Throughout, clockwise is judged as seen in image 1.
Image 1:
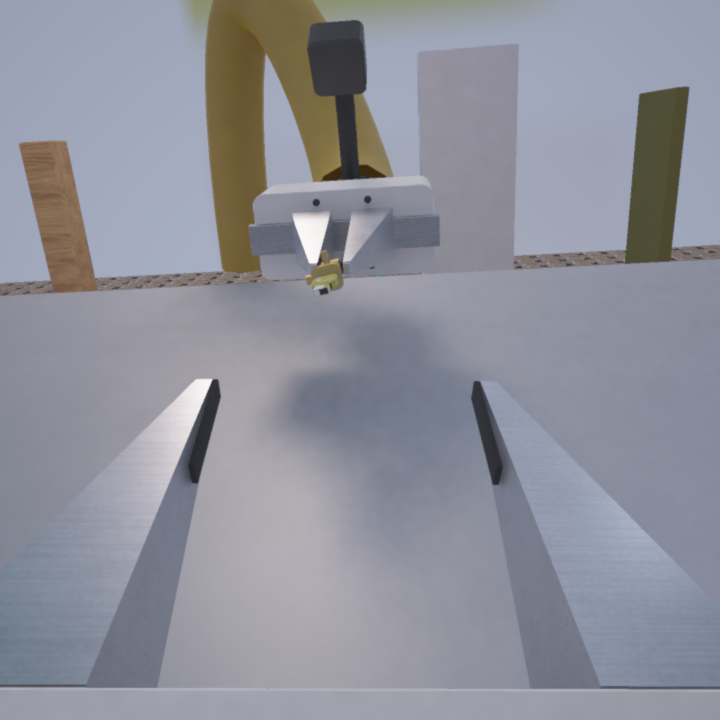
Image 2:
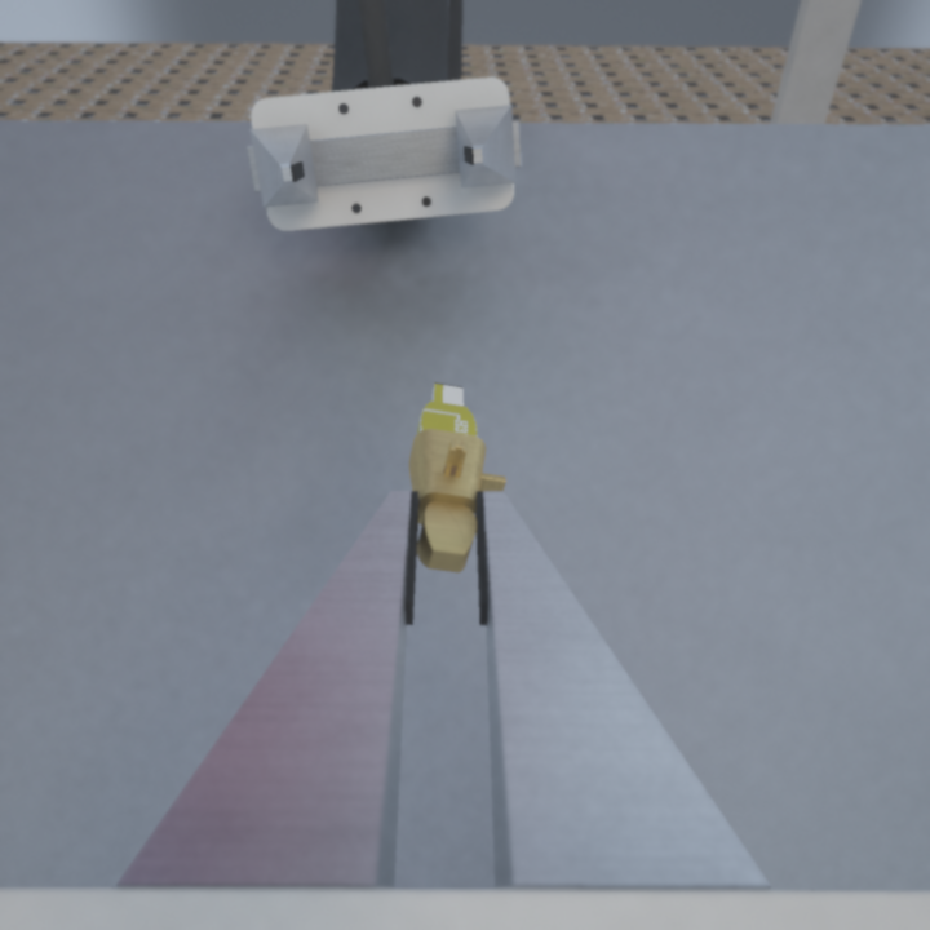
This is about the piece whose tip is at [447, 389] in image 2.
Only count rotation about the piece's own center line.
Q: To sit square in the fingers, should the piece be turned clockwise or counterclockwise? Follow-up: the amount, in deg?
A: 11° clockwise
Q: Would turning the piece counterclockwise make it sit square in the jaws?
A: no
